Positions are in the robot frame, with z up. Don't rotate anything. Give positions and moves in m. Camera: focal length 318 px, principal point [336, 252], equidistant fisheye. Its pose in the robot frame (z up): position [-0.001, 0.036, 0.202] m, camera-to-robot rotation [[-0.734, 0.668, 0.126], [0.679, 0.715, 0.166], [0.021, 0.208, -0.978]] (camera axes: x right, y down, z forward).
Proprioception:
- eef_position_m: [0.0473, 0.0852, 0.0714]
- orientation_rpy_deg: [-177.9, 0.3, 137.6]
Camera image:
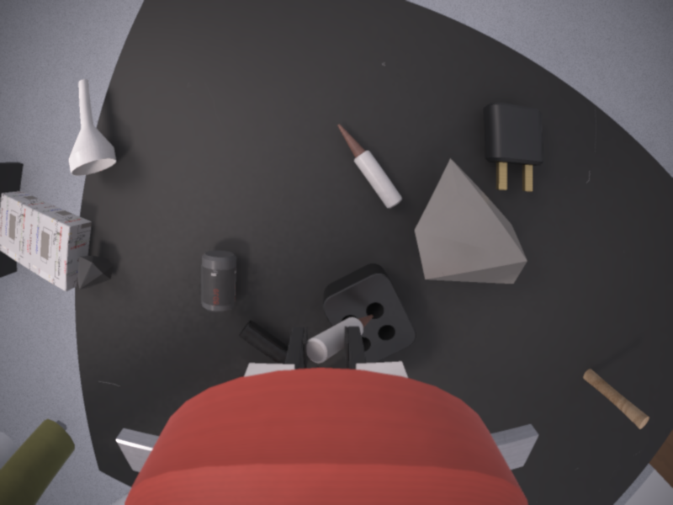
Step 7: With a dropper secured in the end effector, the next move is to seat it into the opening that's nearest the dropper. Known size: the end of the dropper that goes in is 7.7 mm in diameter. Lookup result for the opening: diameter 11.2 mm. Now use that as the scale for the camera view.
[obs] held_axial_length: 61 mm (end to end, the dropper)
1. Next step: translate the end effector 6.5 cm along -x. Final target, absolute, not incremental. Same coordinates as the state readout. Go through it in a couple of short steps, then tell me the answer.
Now at [0.0473, 0.0852, 0.0714]
Move by [-0.0650, 0.0000, 0.0000]
x: 0.0473 - 0.0650 = -0.0177
y: 0.0852 + 0.0000 = 0.0852
z: 0.0714 + 0.0000 = 0.0714
Answer: [-0.0177, 0.0852, 0.0714]

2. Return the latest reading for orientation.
[-177.9, 0.3, 137.6]

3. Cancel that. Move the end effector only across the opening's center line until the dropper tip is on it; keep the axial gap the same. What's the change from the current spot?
[-0.0024, 0.0018, 0.0000]
